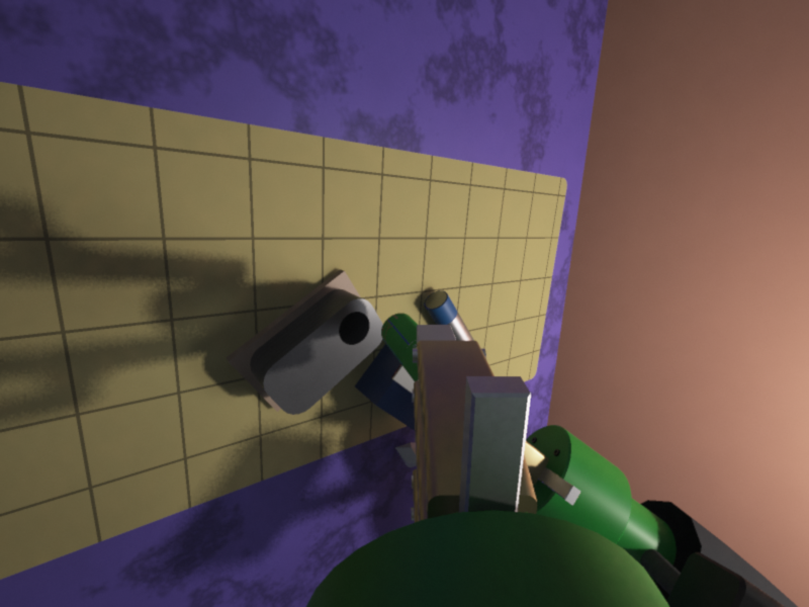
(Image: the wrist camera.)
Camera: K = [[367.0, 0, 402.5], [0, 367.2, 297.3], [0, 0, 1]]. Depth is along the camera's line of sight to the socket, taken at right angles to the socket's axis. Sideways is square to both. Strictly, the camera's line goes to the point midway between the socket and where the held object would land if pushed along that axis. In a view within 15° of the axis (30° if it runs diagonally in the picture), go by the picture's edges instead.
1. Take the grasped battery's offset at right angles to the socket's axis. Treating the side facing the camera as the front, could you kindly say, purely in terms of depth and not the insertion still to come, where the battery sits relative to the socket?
Behind it

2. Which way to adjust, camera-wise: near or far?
Near.

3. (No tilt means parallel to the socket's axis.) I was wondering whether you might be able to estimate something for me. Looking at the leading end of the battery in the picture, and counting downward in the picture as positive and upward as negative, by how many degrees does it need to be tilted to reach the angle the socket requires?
+13°

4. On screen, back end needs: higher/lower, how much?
Higher, 13°

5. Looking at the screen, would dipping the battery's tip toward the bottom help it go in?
Yes

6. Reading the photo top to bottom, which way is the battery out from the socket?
Toward the top

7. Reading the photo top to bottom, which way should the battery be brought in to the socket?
Toward the bottom

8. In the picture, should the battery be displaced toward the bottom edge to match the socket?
Yes

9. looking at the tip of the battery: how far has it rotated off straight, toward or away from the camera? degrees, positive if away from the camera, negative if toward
+6°

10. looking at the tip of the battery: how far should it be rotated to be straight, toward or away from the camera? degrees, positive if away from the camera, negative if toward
-6°
